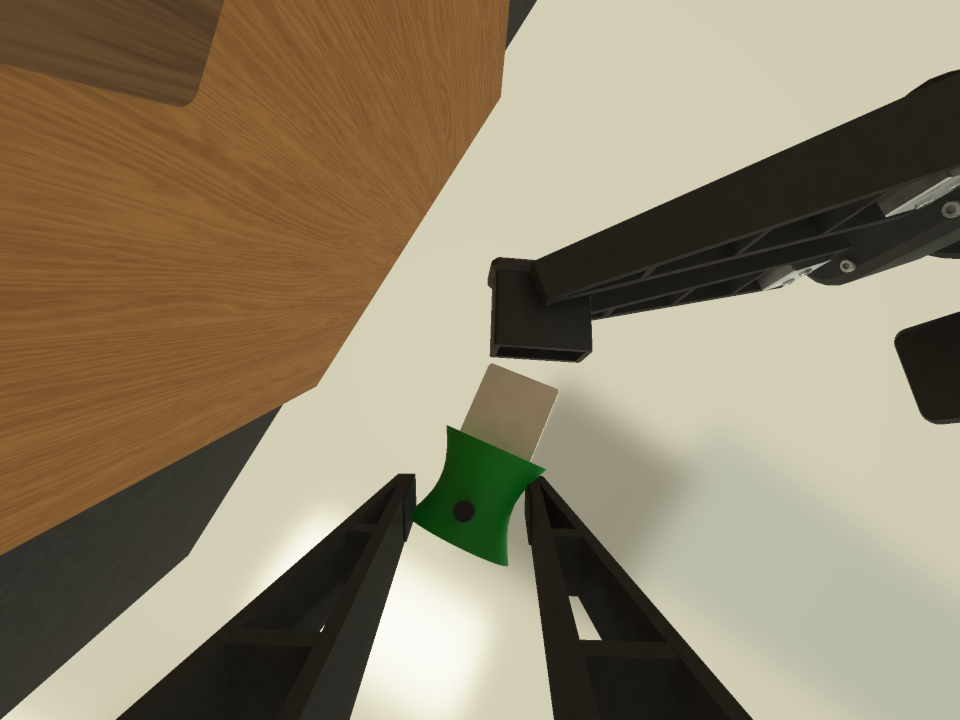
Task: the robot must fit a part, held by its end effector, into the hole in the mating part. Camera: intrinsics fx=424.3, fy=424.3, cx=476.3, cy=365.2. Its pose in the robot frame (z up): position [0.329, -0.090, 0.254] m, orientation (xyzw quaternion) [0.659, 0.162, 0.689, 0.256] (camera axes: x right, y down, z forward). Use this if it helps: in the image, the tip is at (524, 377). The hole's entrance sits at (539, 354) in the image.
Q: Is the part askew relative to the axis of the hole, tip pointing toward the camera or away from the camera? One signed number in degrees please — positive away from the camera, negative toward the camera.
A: -4
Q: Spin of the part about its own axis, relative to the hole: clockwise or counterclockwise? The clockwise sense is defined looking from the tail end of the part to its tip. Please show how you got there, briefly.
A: Across its tip, its midline runs from (492, 365) to (557, 390)
Matched to the hole, that would run from (492, 363) to (556, 391)
So it's rolled about 13° counterclockwise
Answer: counterclockwise
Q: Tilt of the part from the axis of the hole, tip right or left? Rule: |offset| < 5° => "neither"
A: right
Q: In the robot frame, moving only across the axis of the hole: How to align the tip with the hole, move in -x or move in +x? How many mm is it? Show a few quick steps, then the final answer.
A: Move right ≈ 4.2 mm, along [-0.13, 0.57, 0.81]
Move away from the camera ≈ -2.1 mm, along [0.91, -0.27, 0.33]
x: 4.2 × -0.13 + -2.1 × 0.91 = -2.5 mm
Answer: 2.5 mm -x
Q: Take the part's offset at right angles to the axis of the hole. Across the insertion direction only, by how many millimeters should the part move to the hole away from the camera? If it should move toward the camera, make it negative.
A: -2.1 mm
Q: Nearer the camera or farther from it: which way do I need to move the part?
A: Nearer the camera.
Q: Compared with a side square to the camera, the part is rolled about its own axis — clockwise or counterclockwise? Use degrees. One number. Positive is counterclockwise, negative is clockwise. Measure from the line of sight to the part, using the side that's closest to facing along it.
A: 7
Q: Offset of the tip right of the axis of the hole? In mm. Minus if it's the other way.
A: -4.2
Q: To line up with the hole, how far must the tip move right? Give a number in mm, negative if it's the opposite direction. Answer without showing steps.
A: 4.2
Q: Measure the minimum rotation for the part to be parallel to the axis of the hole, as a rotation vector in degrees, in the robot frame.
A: [-19, 4, -10]
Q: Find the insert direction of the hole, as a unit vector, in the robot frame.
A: [0.40, 0.78, -0.48]
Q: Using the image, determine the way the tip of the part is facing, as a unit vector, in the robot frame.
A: [0.27, 0.95, -0.16]
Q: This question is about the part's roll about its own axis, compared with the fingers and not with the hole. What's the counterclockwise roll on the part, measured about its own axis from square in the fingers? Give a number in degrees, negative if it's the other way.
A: 8
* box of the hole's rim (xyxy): [495, 346, 585, 361]
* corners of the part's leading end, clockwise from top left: (491, 362), (557, 389), (557, 392), (493, 367)
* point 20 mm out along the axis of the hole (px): (539, 423)
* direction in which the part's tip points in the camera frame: [0.40, -0.90, 0.15]
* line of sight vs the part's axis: 80°
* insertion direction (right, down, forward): [0.04, -0.96, 0.27]
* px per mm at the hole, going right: 3.5
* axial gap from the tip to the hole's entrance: 6.5 mm
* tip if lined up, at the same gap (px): (539, 375)
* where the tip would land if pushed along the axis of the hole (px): (524, 356)
